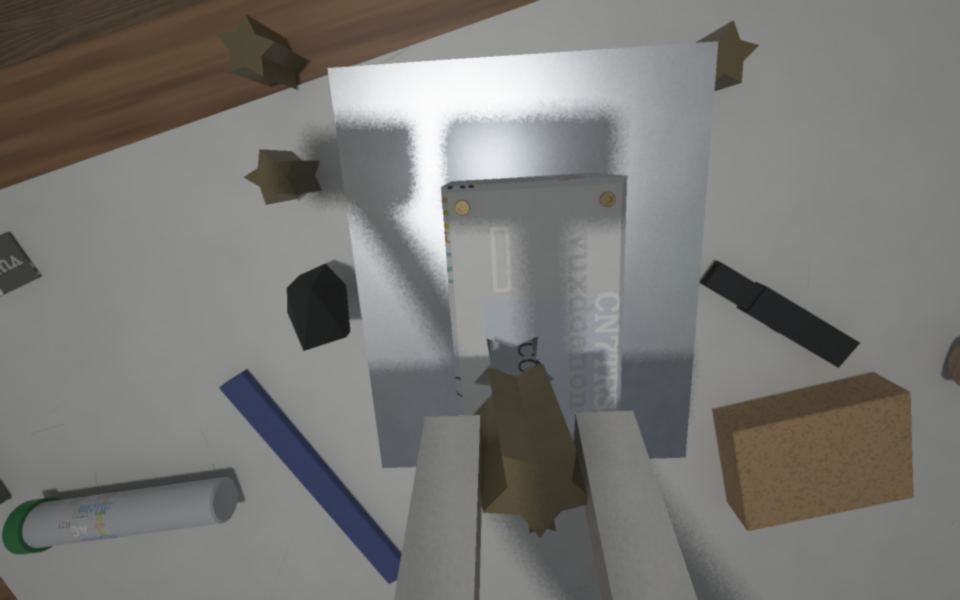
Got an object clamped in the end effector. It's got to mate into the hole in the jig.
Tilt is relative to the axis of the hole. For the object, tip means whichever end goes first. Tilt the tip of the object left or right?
Right
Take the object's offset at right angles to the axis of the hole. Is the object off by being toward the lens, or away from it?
Toward the lens, 3 mm.
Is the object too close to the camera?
Yes.
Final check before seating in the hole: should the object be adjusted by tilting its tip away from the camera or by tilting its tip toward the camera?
It should be adjusted by tilting its tip 5° away from the camera.
